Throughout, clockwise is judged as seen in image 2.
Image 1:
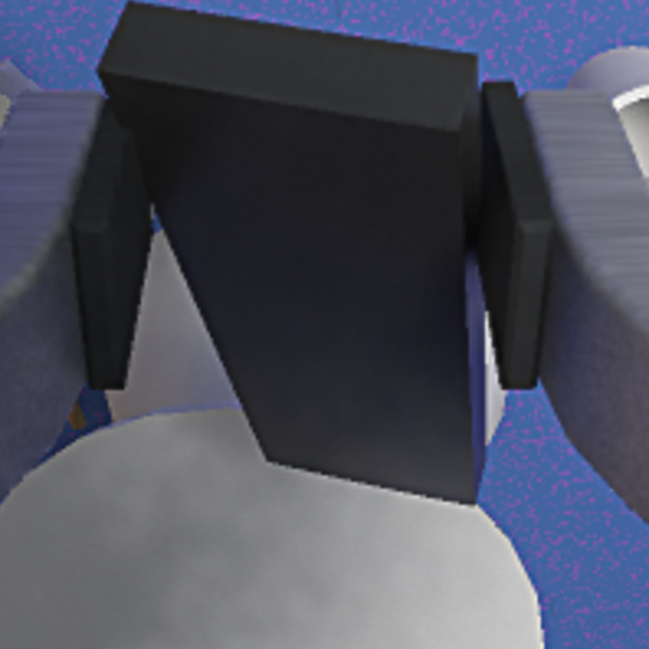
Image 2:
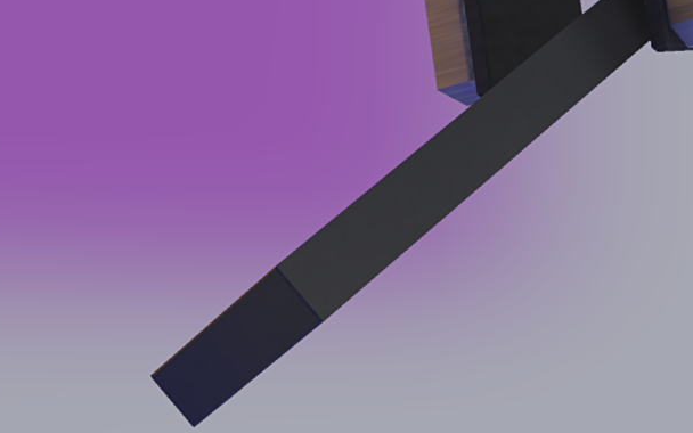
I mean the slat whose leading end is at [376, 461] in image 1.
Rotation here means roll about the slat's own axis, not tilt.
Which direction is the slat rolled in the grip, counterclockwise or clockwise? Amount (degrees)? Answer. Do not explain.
16° counterclockwise
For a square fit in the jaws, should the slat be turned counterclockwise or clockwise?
clockwise
